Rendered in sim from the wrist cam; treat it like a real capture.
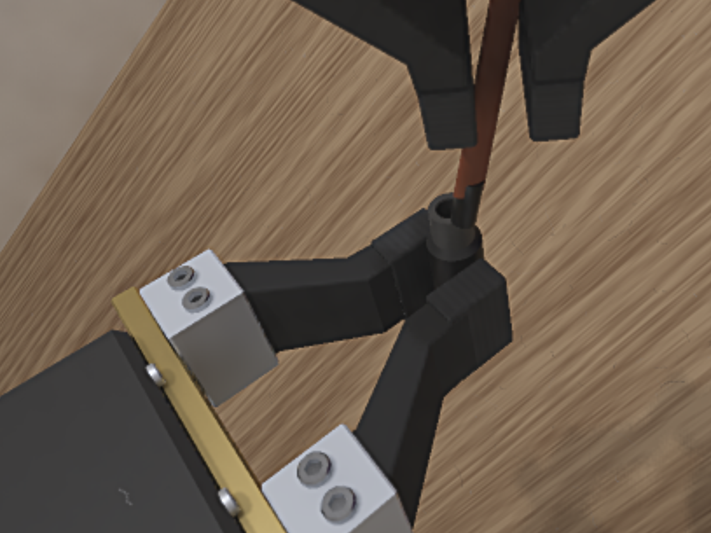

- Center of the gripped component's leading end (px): (463, 221)
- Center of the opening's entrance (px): (450, 208)
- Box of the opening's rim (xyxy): [436, 198, 463, 217]
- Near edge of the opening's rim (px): (451, 217)
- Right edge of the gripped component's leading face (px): (476, 222)
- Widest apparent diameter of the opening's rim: 27 px
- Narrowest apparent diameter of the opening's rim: 19 px
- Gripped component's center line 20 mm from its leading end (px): (479, 137)
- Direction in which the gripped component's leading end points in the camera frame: [-0.18, 0.85, 0.50]

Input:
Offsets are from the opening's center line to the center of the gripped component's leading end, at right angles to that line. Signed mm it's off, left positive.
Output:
-2 mm

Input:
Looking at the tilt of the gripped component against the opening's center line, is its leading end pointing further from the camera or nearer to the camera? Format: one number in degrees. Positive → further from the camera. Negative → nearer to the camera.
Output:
-9

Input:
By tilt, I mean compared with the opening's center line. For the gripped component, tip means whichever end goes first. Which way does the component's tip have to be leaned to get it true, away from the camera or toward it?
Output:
Away

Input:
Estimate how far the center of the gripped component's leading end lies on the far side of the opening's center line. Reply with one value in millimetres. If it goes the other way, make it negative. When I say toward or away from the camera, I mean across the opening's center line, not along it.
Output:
-6

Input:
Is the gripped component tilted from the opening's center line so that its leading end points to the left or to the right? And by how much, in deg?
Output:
15° left

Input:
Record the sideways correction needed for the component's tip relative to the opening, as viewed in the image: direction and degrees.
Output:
Right, 15°
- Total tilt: 17°
